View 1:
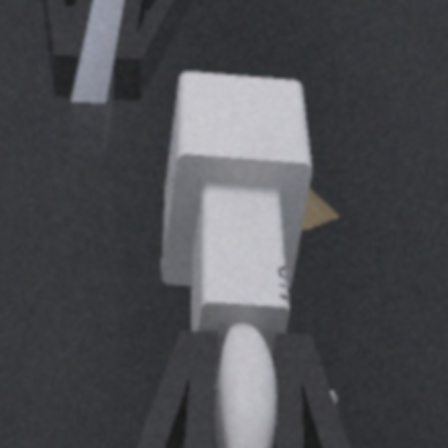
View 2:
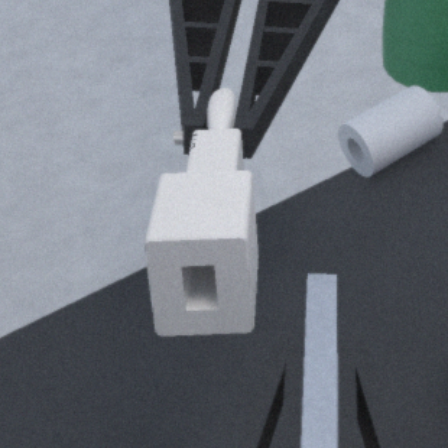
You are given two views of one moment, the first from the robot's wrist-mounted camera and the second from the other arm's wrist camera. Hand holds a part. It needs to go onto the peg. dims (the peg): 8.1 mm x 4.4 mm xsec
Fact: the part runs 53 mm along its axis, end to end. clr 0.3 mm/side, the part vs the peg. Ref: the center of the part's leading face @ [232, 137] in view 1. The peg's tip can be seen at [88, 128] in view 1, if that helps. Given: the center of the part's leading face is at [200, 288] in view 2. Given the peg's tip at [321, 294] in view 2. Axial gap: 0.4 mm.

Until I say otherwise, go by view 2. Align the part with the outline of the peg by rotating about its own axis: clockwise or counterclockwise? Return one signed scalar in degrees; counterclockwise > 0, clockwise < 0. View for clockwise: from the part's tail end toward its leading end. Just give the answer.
4.0
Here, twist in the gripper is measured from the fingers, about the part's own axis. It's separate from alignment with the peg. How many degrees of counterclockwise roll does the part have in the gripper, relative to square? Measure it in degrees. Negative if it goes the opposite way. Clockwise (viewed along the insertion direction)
-5.0
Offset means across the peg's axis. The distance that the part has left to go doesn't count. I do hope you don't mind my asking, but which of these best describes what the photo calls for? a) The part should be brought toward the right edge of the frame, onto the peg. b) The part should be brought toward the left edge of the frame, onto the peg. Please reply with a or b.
a
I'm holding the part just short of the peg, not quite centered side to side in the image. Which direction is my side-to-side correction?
Rightward.
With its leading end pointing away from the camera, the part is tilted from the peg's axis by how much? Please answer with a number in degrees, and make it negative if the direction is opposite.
-0.2
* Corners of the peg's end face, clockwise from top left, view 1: [71, 101], [105, 103], [104, 154], [70, 153]
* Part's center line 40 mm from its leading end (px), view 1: [241, 395]
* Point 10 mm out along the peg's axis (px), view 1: [78, 180]
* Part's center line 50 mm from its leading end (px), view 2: [225, 109]
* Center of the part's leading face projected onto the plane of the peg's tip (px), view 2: [199, 290]
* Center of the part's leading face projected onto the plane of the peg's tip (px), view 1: [232, 135]
